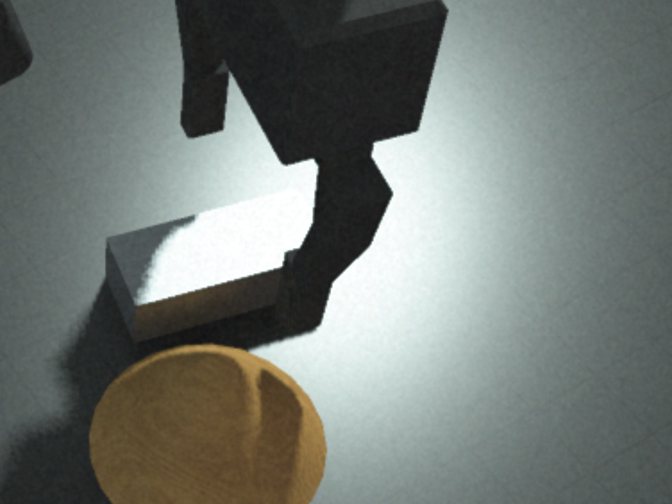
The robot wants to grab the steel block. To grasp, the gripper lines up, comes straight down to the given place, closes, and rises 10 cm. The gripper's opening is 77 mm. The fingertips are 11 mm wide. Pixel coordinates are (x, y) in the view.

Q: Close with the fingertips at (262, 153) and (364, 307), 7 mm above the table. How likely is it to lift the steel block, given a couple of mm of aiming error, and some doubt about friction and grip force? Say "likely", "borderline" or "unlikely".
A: borderline
